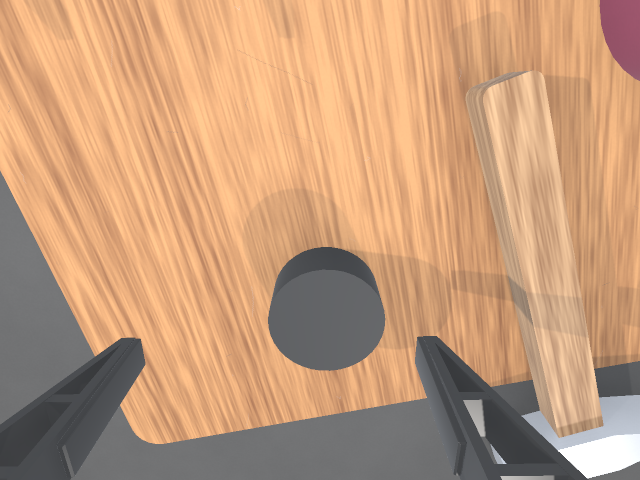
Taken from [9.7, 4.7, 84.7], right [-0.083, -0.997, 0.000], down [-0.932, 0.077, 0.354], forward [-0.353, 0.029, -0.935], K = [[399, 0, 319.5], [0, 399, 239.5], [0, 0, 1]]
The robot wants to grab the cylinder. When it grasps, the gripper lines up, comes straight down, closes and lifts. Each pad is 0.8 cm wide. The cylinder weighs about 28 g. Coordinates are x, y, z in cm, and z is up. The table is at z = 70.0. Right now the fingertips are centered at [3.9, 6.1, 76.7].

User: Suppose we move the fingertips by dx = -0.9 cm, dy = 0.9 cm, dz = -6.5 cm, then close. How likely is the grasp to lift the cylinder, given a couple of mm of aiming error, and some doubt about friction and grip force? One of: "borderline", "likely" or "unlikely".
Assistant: unlikely

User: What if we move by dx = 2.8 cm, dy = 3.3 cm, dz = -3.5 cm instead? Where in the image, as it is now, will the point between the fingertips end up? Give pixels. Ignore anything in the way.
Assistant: [168, 208]

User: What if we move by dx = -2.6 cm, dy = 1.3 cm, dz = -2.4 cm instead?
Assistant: [256, 376]

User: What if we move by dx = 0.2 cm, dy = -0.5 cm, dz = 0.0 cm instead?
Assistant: [299, 343]

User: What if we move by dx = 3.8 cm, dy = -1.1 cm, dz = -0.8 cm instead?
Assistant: [311, 182]

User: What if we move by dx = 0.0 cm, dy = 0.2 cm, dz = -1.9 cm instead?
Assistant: [279, 308]

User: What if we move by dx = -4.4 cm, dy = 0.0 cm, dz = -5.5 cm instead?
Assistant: [305, 357]
